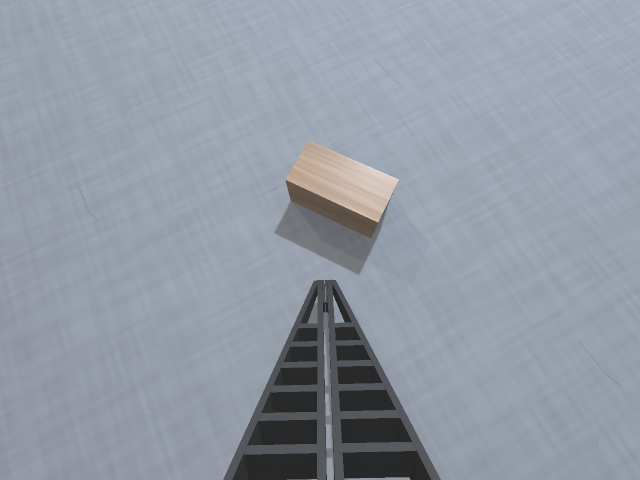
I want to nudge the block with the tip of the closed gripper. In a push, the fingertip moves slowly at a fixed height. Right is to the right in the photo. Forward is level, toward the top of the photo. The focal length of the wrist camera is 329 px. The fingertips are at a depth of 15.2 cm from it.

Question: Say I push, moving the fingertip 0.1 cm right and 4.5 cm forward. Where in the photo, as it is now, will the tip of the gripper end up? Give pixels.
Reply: [325, 196]

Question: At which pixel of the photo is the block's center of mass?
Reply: [340, 191]

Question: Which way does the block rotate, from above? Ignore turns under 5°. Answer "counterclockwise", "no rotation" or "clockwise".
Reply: clockwise
